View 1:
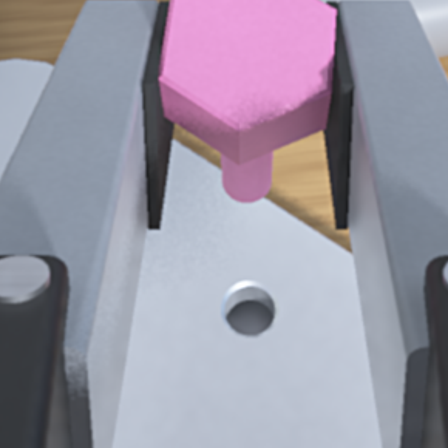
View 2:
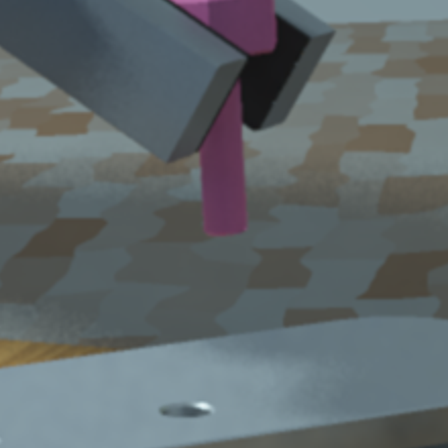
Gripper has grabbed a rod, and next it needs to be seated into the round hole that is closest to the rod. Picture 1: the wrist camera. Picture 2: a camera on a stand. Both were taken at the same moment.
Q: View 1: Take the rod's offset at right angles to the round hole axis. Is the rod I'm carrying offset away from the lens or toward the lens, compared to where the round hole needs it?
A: It's offset away from the lens.

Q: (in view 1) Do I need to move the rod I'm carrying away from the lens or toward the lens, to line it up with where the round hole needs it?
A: I need to move it toward the lens.

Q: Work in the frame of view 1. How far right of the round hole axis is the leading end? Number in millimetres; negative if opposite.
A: -0.4

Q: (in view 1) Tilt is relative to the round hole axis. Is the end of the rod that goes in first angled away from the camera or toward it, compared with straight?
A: away

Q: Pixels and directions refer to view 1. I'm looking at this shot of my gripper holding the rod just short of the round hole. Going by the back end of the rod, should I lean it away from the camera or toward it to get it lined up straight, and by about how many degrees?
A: Away from the camera, 3°
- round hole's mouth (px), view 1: [250, 309]
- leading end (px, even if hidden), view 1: [246, 181]
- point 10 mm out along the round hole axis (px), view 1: [249, 285]
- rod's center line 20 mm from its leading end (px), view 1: [247, 115]
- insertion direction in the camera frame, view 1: [0.00, 0.59, 0.81]
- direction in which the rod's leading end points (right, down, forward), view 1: [-0.01, 0.54, 0.84]
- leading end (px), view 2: [226, 232]
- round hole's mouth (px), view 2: [186, 410]
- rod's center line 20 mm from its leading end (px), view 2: [218, 105]
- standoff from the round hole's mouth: 30.1 mm
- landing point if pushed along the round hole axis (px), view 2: [225, 414]
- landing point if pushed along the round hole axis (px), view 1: [247, 267]

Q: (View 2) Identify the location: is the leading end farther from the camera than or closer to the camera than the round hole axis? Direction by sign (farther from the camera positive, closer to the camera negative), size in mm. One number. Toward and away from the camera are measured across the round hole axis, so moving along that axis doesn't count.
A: -2.9

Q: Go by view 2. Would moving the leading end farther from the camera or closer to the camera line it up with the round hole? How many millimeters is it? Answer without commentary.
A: 2.9 mm farther
